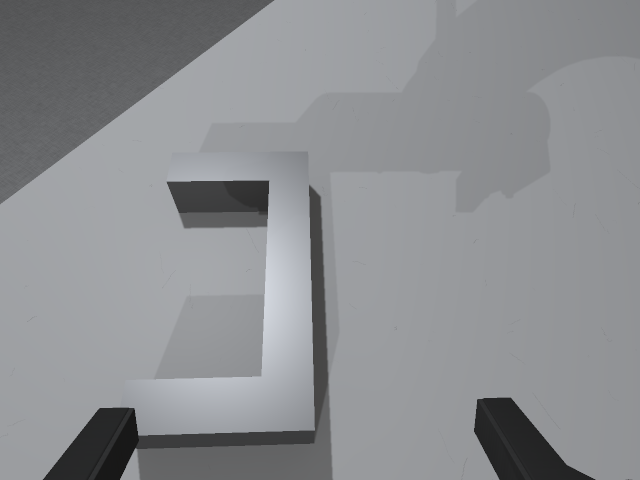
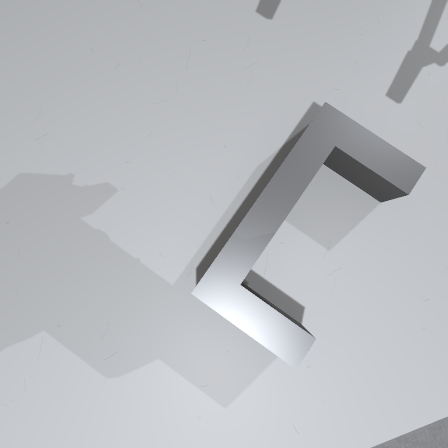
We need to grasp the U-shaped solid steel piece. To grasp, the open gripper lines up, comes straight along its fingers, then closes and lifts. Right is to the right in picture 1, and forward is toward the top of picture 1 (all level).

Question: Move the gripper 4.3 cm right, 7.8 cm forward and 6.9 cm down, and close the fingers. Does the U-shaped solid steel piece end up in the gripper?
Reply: No.

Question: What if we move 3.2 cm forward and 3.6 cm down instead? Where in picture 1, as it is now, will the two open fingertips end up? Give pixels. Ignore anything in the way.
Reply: (182, 361) and (434, 355)
